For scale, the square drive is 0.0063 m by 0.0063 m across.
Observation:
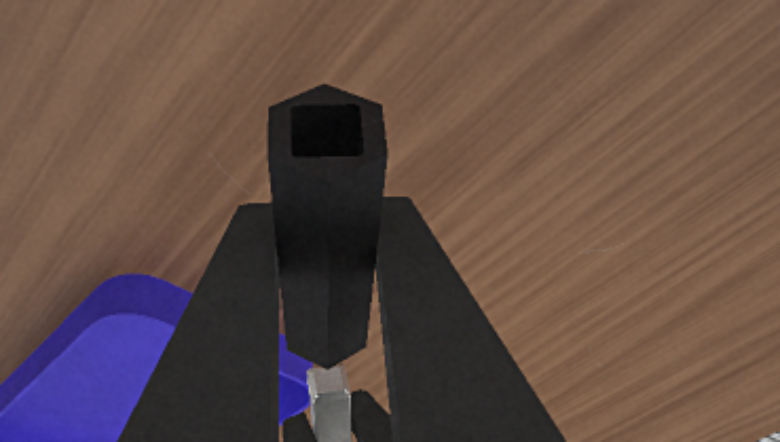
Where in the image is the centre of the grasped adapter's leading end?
[325, 329]
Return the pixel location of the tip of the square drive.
[328, 380]
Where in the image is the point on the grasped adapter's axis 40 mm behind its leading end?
[326, 132]
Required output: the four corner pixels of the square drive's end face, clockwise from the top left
[309, 368], [341, 363], [347, 391], [314, 397]
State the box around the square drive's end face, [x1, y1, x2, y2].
[309, 363, 347, 397]
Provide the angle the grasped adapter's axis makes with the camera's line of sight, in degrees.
27°
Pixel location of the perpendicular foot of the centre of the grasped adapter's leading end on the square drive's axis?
[324, 320]
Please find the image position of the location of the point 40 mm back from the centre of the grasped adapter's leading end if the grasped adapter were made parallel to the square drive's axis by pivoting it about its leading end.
[311, 99]
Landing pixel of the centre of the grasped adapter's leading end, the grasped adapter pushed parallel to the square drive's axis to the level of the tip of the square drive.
[329, 387]
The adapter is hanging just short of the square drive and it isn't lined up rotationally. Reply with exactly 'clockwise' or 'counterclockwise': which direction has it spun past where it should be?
clockwise
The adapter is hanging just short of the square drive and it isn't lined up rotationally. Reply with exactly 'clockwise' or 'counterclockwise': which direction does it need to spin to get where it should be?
counterclockwise
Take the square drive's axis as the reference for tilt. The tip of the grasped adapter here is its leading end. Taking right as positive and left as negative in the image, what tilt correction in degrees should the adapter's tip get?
2°
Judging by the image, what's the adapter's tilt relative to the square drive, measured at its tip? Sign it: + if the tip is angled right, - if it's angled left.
-2°
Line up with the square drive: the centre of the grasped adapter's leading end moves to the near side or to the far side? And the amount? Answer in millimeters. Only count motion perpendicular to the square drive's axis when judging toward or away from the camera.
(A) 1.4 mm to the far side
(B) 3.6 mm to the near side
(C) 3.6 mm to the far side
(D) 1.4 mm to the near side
A
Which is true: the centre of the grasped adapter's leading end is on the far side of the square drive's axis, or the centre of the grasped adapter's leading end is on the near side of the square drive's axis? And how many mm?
Near side, 1.4 mm
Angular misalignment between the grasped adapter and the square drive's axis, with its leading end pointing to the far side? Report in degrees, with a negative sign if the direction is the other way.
+7
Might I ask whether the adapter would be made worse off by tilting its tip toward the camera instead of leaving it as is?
No
